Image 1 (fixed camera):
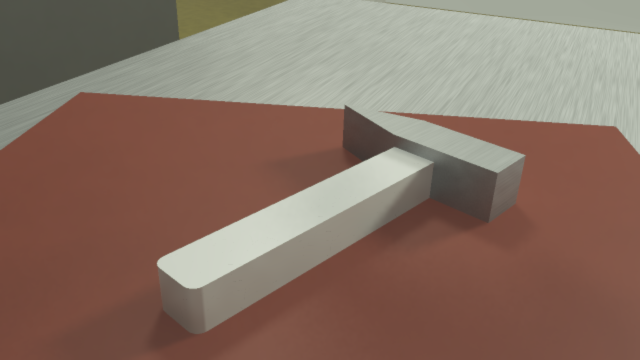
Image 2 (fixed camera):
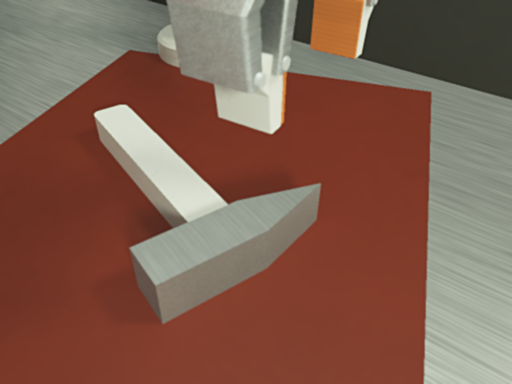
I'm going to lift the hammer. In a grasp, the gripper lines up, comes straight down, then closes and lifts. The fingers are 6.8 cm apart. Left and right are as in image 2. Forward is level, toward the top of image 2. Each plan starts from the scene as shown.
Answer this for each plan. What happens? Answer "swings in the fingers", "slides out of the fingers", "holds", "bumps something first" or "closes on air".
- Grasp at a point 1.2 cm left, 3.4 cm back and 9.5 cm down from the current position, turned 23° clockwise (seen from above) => closes on air
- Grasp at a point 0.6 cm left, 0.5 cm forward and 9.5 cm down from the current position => bumps something first
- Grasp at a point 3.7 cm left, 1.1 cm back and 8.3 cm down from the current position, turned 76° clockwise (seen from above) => holds
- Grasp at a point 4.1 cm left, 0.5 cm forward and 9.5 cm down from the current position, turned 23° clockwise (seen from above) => bumps something first
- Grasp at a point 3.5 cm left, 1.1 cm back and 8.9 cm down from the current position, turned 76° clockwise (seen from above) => holds
